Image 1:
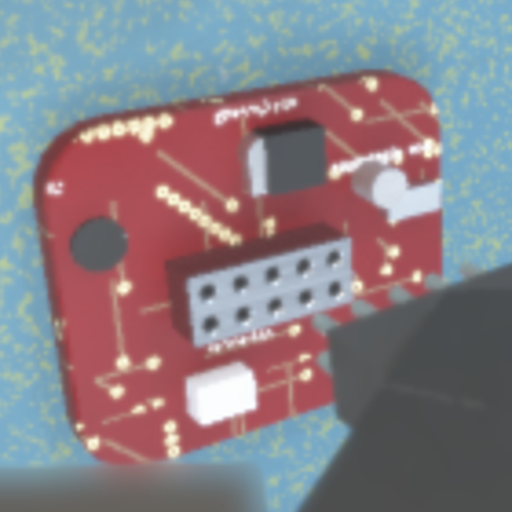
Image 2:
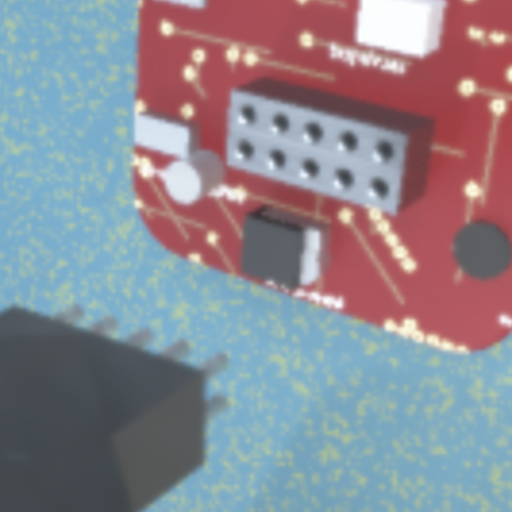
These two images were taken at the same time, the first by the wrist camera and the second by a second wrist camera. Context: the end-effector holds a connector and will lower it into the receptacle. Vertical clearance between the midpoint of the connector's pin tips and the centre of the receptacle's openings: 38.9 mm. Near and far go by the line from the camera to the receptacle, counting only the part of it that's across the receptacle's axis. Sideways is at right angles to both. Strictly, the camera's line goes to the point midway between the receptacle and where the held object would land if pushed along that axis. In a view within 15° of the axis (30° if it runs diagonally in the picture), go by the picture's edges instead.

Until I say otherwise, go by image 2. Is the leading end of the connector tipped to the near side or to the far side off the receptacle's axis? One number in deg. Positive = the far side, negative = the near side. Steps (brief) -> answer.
If it were straight, the connector would be seen about 45° from end-on
It's seen about 45° from end-on
Its back end leans 45 - 45 = 0°
So: 0
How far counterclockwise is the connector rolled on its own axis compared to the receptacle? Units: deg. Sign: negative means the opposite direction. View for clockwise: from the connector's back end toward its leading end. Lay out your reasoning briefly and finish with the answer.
Across its leading end, its midline runs from (146, 327) to (147, 382)
Matched to the receptacle, that would run from (148, 328) to (146, 381)
So it's rolled about 3° counterclockwise
So: 3
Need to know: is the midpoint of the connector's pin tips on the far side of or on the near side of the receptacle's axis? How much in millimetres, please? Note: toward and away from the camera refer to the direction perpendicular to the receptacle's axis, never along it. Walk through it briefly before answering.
Image 2: leading end at (147, 355), receptacle at (311, 150)
Image 1: leading end at (396, 312), receptacle at (275, 291)
Let g be the gap along the axis, d the offset away from image 2's camera, and s the offset downward in image 2
s ≈ 11.5 mm
In image 2 it looks 26.7 mm out along the axis: 0.57 g + 0.82 d - 0.05 s = 26.7
In image 1 it looks -6.5 mm across the axis (down is positive): -1.0 d - 0.02 s = -6.5
Solving: g = 38.8 mm, d = 6.3 mm
So: Far side, 6.3 mm
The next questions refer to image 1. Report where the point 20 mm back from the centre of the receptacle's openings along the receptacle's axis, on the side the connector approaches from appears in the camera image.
(343, 341)
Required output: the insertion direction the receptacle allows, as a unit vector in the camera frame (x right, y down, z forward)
[-0.62, -0.32, 0.71]
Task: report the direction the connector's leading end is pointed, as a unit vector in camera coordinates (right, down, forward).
[-0.62, -0.32, 0.71]
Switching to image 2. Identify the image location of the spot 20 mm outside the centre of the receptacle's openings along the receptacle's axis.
(225, 195)
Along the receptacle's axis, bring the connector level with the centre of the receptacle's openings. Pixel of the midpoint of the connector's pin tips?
(321, 245)
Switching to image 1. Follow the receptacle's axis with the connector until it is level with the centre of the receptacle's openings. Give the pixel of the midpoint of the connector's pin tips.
(249, 215)
